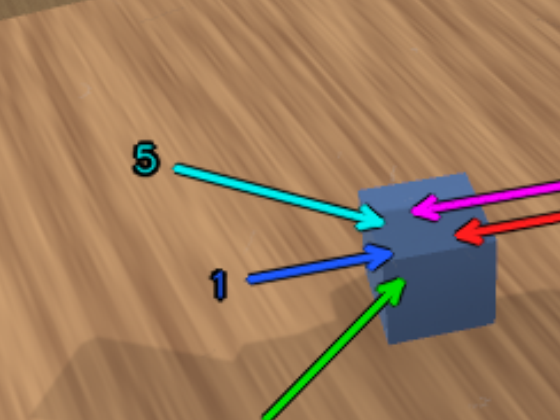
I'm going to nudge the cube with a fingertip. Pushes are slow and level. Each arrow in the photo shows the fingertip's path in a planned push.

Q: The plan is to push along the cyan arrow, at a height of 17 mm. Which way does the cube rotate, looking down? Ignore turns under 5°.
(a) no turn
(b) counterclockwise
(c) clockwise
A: c
